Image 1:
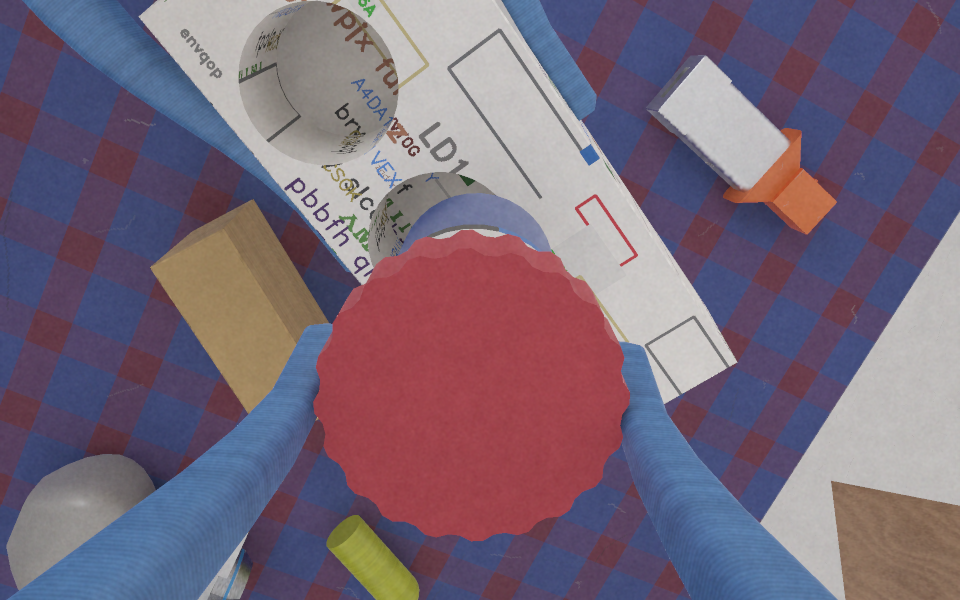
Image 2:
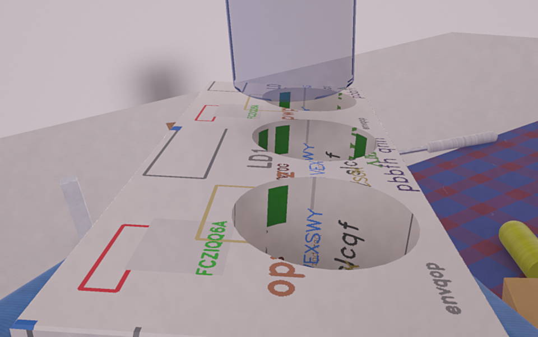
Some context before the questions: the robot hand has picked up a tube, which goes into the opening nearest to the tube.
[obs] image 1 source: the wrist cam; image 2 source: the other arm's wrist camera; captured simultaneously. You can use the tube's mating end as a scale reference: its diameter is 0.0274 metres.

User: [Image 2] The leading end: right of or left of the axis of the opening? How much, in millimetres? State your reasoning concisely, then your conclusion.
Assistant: Leading end at [293, 83], opening at [314, 137]
Gap along the axis ≈ 11.2 mm
Pushed straight in, it lands at [290, 130]
Its miss has a component of 24.0 px left
Scale that way ≈ 4.28 px/mm
Offset = 24.0 / 4.28 = 5.6 mm
Final answer: 5.6 mm left
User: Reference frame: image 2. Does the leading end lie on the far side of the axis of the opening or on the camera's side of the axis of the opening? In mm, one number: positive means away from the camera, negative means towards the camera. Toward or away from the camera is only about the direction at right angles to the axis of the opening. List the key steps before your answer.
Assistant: Image 2: leading end at [293, 83], opening at [314, 137]
Image 1: leading end at [476, 268], opening at [442, 245]
Let g be the gap along the axis, d the offset away from image 2's camera, and s the offset to the right in image 2
s ≈ -5.6 mm
In image 2 it looks 11.9 mm out along the axis: 0.95 g + 0.32 d + 0.01 s = 11.9
In image 1 it looks 6.9 mm across the axis (right is positive): 0.73 d - 0.69 s = 6.9
Solving: g = 11.2 mm, d = 4.2 mm
Final answer: +4.2
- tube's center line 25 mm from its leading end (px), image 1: [474, 309]
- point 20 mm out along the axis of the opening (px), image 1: [433, 284]
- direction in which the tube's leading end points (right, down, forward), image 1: [0.01, -0.28, 0.96]
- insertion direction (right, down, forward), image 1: [0.03, -0.39, 0.92]
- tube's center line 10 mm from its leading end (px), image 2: [291, 39]
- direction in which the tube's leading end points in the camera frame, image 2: [0.06, 0.89, 0.46]
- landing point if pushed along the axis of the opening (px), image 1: [478, 247]
